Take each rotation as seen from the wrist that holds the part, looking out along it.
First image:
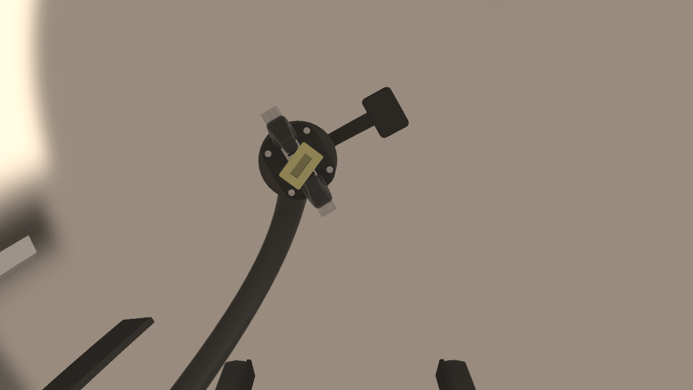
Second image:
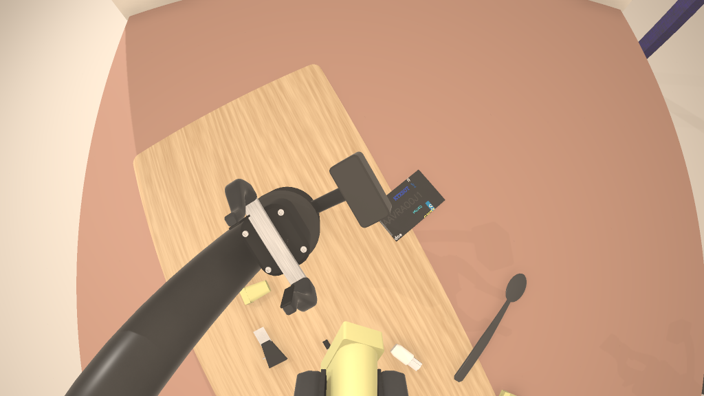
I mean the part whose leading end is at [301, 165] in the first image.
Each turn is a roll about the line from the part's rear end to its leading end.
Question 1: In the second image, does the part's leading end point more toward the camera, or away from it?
away
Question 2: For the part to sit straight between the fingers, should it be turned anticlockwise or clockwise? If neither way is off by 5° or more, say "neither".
anticlockwise
